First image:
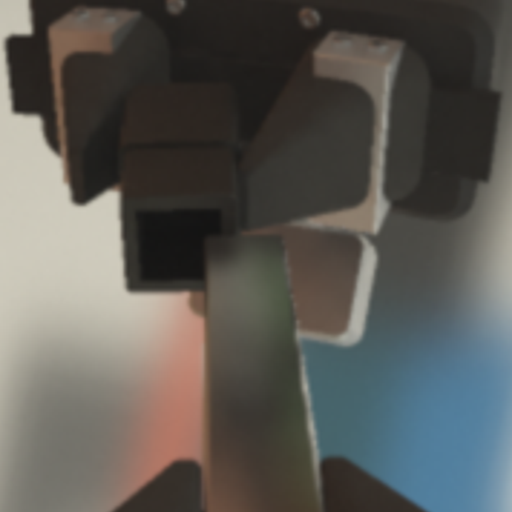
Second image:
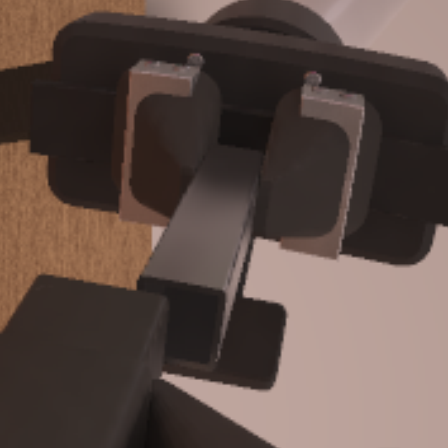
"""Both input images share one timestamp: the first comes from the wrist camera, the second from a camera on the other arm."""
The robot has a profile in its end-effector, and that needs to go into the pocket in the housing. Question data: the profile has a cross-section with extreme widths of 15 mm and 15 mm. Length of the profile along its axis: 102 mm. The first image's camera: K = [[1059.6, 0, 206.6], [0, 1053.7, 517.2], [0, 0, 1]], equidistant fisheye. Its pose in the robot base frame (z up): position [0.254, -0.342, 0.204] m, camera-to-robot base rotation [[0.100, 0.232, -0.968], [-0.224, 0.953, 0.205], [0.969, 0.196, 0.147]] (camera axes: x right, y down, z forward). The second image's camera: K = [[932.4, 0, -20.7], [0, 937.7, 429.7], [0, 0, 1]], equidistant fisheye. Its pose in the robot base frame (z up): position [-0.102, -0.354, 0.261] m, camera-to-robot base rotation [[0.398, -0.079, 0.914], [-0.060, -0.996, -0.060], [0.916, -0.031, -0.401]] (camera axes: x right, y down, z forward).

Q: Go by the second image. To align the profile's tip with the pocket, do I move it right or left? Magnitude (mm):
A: left, 11.0 mm
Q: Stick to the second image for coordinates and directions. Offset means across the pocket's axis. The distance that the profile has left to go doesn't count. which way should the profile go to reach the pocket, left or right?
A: left
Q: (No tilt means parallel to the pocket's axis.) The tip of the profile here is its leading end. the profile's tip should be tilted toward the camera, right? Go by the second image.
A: no
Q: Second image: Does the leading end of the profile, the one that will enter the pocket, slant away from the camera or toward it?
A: toward
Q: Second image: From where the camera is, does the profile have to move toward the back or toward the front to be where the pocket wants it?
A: back
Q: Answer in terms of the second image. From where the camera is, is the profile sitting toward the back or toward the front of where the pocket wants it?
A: front
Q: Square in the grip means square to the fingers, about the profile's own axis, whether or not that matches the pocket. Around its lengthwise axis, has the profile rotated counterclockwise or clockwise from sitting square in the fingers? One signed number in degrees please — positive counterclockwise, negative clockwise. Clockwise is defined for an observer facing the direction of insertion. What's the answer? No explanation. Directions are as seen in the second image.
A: 0
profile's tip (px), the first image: (244, 270)
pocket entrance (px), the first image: (179, 245)
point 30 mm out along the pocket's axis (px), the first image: (178, 335)
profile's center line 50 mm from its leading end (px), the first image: (253, 404)
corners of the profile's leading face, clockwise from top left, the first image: (204, 235), (283, 234), (282, 305), (205, 306)
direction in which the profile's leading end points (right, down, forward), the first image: [0.00, -0.61, 0.79]
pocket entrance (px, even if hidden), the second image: (98, 341)
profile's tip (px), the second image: (177, 324)
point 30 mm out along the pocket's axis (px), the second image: (136, 258)
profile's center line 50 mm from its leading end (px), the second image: (212, 233)
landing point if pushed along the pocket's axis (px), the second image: (172, 337)
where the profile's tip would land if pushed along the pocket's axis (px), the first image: (243, 259)
